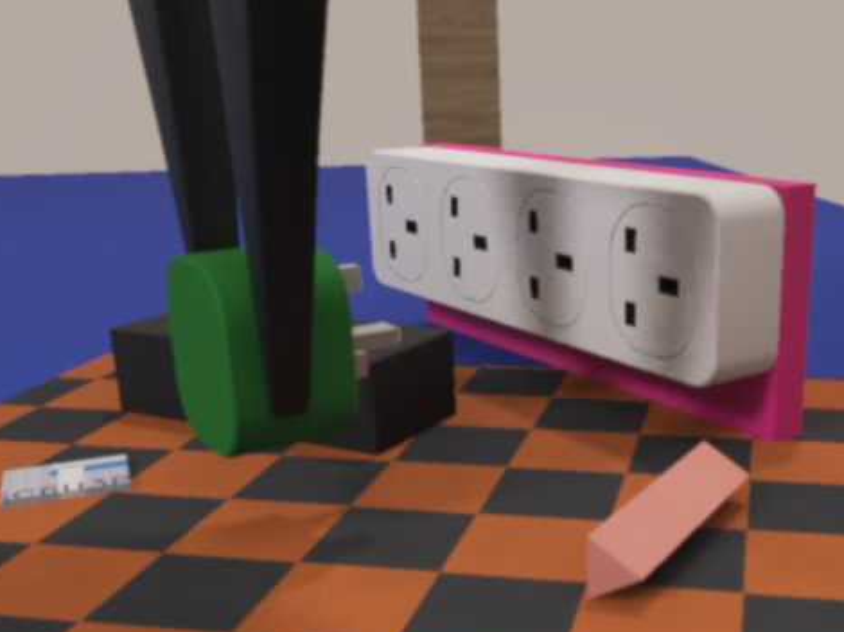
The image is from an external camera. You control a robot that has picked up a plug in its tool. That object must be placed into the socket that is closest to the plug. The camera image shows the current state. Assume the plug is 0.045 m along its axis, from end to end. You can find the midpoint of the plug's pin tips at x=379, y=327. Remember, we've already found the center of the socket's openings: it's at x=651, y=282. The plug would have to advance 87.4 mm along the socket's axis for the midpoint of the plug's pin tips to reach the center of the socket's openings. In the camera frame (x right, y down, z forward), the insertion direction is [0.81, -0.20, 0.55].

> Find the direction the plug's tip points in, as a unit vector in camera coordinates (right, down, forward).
[0.81, -0.20, 0.55]
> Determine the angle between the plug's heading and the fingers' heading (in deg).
90
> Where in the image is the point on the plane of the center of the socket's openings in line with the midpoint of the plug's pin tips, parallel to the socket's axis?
x=651, y=282
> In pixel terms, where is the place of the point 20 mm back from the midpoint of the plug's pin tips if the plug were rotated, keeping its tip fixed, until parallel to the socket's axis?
x=303, y=339
